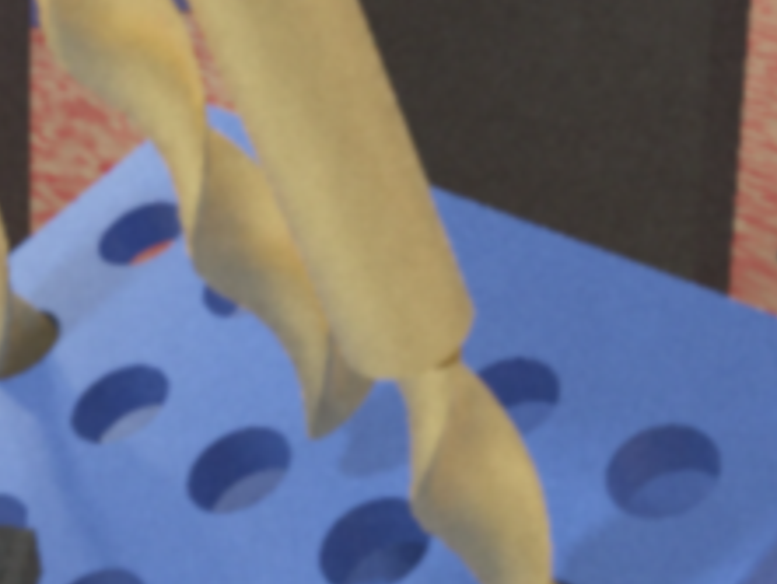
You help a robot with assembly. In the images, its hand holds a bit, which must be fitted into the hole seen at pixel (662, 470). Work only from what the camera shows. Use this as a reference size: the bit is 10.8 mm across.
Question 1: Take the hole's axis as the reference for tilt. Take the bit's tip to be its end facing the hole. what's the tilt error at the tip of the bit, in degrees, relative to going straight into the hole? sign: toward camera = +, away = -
-3°
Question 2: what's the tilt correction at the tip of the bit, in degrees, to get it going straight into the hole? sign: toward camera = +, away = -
+3°
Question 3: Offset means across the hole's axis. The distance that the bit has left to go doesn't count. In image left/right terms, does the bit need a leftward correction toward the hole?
No
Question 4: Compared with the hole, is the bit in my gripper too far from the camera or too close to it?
It's too far from the camera.
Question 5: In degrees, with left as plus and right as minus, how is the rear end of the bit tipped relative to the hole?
+6°
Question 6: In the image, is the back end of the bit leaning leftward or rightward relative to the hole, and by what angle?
Leftward, 6°
